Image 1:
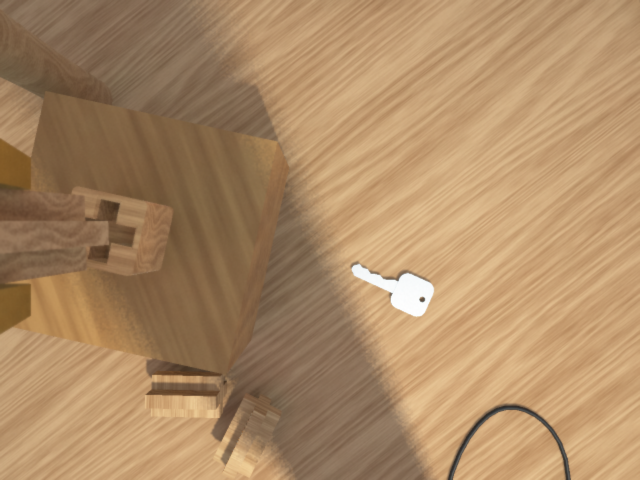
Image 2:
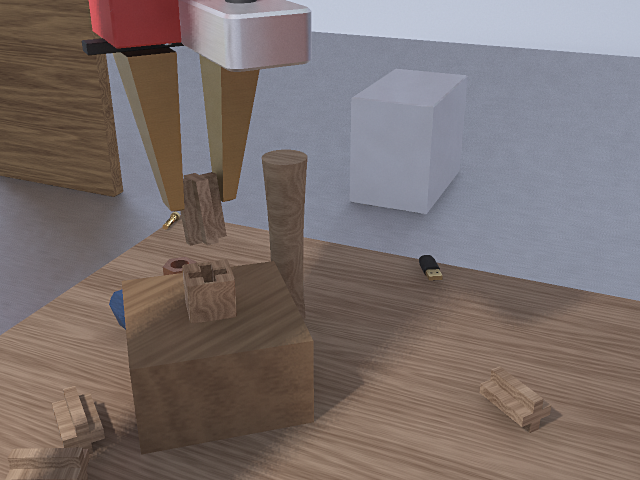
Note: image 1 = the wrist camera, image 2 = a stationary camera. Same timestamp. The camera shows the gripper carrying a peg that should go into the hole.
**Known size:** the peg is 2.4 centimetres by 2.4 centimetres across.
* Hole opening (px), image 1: [102, 231]
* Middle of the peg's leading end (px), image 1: [75, 233]
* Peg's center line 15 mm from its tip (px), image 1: [33, 234]
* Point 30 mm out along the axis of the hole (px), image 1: [48, 228]
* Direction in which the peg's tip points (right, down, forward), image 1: [0.17, -0.05, 0.98]
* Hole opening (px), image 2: [207, 272]
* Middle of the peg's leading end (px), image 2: [206, 239]
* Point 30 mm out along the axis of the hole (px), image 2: [204, 230]
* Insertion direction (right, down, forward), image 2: [0.00, 0.90, 0.44]
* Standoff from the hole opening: 26 mm
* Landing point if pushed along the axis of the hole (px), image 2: [209, 276]
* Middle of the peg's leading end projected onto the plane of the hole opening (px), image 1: [118, 234]
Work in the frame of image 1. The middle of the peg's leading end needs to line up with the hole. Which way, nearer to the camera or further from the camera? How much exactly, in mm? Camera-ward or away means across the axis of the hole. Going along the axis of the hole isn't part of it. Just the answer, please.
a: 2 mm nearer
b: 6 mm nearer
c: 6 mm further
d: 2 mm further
c
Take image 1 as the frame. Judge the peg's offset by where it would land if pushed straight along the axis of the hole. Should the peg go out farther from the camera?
Yes
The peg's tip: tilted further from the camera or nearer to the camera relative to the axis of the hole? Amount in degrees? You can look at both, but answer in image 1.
9° nearer
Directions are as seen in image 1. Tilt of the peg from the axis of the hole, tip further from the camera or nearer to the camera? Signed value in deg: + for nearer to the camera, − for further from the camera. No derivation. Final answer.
9
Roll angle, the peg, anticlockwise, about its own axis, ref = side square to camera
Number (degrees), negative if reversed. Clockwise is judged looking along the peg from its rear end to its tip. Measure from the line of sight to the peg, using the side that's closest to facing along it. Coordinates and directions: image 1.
-2
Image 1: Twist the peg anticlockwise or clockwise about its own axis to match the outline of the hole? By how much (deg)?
12° clockwise
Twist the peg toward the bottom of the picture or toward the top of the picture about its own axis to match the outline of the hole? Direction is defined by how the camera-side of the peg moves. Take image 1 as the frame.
Down
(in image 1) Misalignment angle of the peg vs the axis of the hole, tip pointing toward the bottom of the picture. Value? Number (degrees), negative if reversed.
-3
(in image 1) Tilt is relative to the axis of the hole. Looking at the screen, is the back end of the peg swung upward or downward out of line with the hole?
downward
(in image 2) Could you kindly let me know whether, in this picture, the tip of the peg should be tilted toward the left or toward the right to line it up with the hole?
The tip should be tilted toward the left.
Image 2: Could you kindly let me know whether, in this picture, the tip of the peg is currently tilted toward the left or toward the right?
The tip is tilted toward the right.
